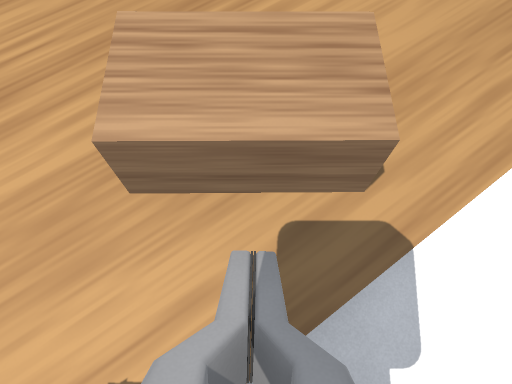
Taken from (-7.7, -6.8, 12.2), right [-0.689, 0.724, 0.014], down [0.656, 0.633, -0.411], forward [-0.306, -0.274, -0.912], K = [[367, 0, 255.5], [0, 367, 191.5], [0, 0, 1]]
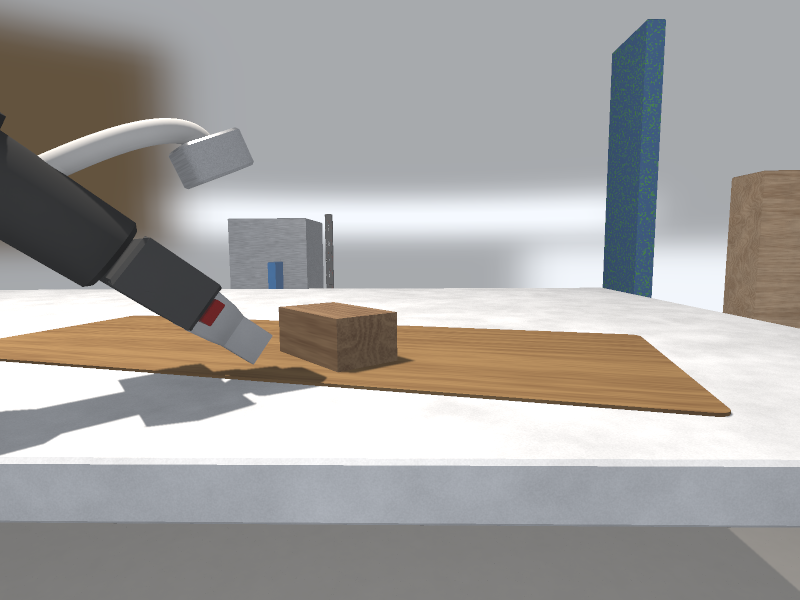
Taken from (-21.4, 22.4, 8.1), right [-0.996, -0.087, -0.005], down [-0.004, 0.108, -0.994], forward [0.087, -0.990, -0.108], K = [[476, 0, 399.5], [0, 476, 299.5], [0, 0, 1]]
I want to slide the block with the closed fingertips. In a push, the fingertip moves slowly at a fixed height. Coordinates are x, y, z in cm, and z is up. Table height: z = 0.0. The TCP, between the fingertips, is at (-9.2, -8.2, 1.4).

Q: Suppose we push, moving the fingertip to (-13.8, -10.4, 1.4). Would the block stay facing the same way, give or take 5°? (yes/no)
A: no
